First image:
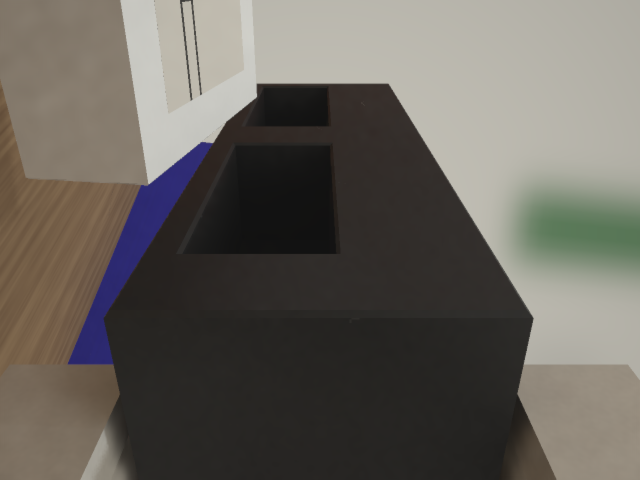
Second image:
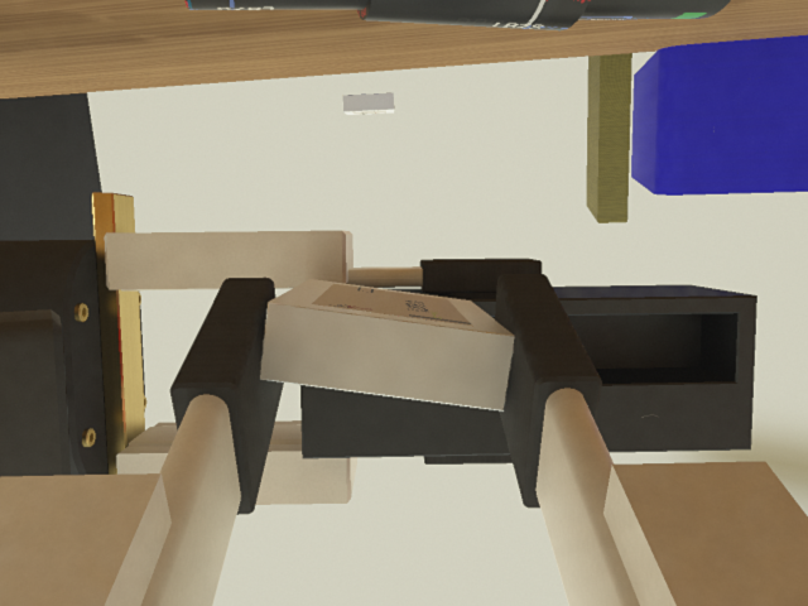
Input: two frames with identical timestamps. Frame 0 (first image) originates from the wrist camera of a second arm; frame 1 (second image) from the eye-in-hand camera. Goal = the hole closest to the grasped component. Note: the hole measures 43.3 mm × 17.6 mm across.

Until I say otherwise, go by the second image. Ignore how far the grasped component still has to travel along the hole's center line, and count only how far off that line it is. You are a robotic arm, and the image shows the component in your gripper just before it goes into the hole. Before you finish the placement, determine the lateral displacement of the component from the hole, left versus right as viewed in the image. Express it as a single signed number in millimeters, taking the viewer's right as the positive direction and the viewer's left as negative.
-11.8 mm
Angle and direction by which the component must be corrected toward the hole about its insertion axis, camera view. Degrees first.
9° counterclockwise
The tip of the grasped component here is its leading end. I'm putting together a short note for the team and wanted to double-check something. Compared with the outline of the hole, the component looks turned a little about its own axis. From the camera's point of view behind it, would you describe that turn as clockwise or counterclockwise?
Clockwise
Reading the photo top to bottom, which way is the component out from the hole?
Toward the top
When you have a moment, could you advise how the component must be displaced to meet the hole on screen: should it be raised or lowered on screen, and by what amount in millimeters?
Lowered, 11.0 mm
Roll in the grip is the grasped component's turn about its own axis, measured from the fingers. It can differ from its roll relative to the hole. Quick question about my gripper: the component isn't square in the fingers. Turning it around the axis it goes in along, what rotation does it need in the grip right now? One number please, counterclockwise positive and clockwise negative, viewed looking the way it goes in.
9°
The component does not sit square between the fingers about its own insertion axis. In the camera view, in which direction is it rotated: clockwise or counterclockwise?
Clockwise
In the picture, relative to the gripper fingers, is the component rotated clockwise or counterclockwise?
It's rotated clockwise.
